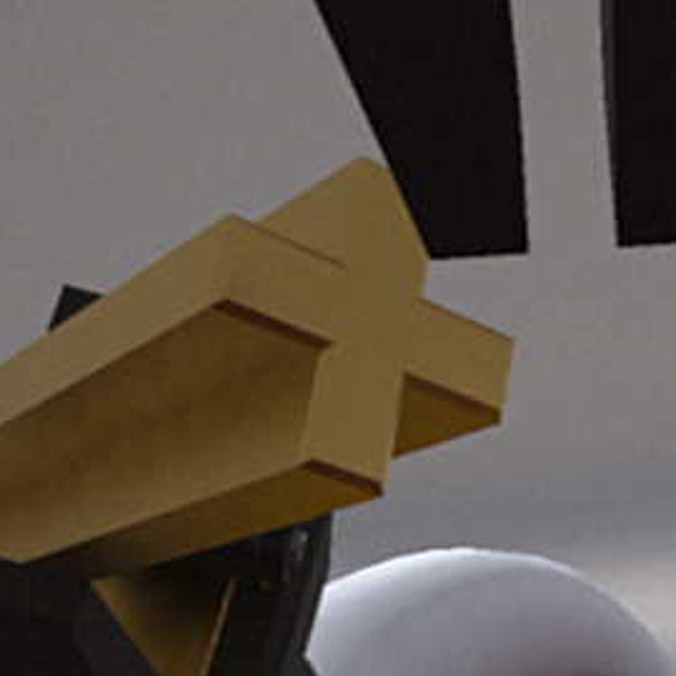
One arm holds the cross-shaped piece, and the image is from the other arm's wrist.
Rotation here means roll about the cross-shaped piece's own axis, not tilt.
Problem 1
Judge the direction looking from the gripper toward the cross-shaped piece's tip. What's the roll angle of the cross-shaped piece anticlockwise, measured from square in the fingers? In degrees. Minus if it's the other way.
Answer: -5.2
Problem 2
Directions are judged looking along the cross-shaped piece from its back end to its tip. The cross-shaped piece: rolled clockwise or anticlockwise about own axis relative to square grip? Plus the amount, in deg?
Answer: 5.2° clockwise
